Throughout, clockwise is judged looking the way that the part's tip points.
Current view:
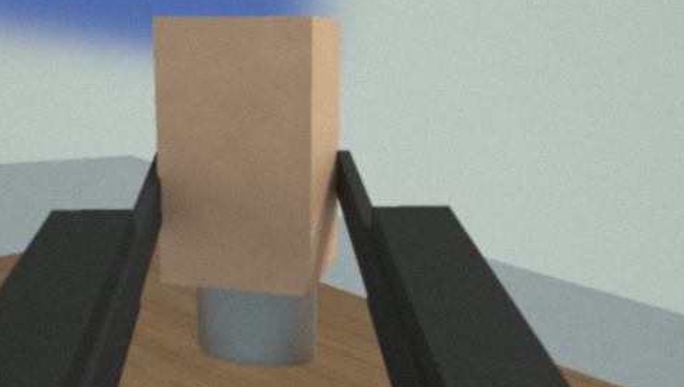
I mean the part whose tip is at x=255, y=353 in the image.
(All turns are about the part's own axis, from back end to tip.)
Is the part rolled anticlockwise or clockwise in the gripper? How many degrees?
Clockwise, 17°
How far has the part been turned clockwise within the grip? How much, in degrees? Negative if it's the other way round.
17
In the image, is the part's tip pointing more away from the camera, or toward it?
Away
